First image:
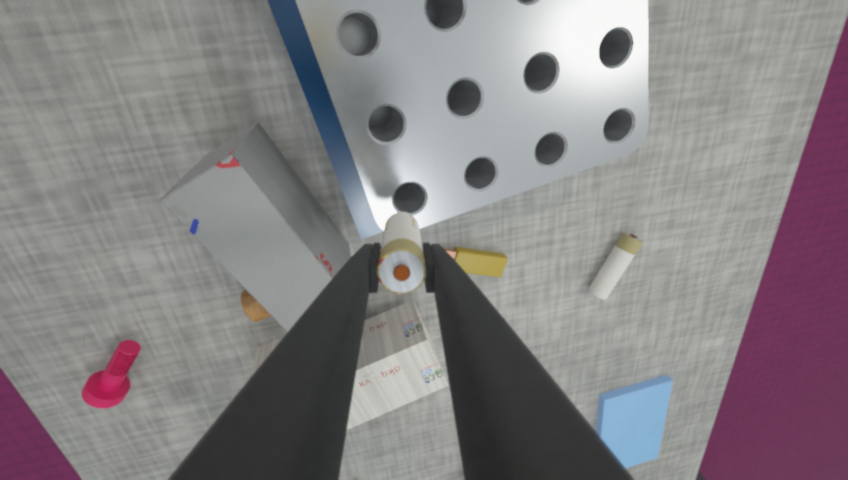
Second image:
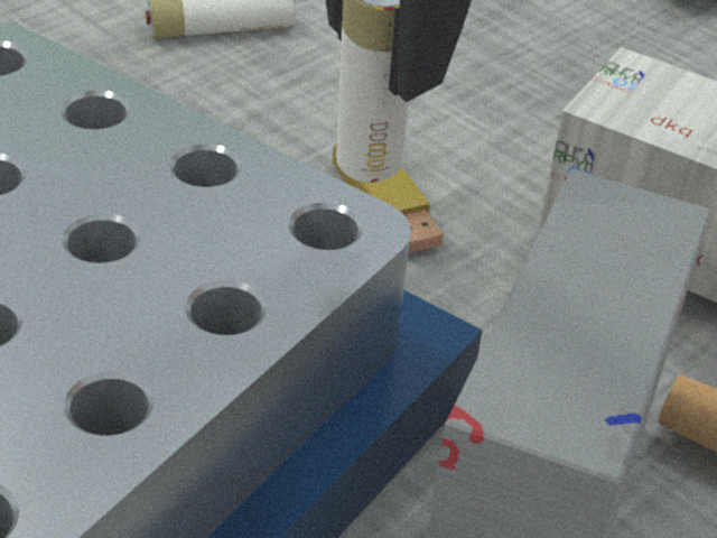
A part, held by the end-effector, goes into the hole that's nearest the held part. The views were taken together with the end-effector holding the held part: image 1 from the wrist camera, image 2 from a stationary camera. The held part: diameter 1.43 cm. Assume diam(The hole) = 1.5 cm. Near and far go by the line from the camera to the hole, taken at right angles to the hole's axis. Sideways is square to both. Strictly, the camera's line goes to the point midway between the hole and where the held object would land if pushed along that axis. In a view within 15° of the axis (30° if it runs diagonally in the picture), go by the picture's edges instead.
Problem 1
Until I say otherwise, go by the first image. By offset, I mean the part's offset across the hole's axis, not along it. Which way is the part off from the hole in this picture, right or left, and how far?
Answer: Left, 8.8 mm

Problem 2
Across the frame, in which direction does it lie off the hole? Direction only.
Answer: left

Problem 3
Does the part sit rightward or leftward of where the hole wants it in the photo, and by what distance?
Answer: Leftward, 8.8 mm

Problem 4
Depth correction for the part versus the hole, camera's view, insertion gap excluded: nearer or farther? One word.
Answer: nearer

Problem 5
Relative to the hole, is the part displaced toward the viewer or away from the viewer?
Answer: Away from the viewer

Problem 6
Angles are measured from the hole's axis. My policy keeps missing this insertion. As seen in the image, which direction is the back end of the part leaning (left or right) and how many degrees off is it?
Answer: Left, 5 degrees

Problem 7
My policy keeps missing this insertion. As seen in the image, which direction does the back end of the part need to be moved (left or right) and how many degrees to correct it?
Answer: Right, 5 degrees

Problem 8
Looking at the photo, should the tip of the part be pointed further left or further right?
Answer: It should be pointed further left.

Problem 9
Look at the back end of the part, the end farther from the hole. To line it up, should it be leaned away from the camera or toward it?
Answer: Away

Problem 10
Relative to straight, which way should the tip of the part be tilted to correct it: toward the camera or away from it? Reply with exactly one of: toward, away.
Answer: toward
